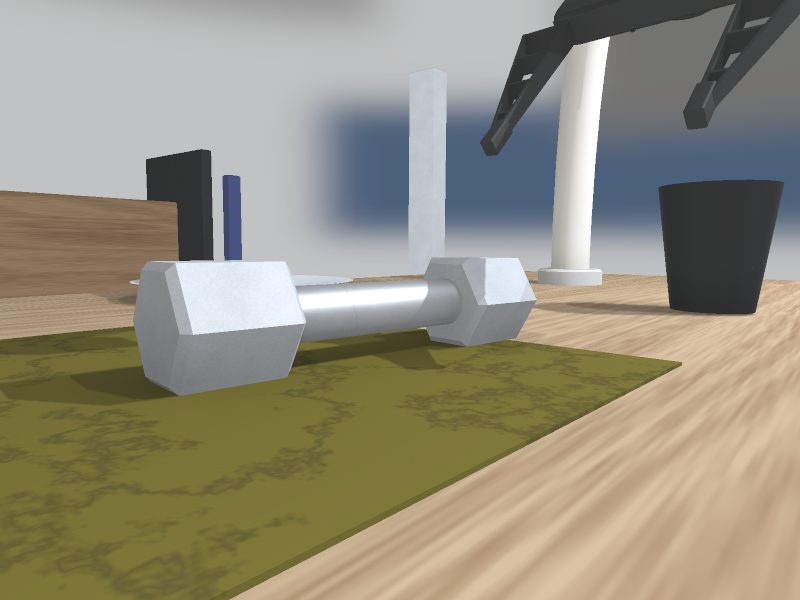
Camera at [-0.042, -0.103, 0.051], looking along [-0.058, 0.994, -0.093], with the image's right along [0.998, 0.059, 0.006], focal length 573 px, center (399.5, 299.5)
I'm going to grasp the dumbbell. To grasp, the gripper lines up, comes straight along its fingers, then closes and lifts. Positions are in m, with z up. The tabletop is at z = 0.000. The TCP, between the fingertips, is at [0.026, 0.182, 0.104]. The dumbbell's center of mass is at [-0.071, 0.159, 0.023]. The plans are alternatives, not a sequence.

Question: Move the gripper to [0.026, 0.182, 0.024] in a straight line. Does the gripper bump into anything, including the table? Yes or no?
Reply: Yes

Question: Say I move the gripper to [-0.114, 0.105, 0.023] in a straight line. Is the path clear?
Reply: Yes

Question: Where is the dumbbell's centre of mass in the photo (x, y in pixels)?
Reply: [370, 307]

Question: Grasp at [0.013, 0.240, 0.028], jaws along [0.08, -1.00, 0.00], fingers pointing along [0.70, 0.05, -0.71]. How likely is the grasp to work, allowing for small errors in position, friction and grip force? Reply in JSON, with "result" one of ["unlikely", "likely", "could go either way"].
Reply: {"result": "unlikely"}

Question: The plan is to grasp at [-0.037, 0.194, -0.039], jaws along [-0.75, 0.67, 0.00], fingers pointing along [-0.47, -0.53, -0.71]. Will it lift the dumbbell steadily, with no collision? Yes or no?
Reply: No

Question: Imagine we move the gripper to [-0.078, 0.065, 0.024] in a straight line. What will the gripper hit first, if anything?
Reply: The dumbbell
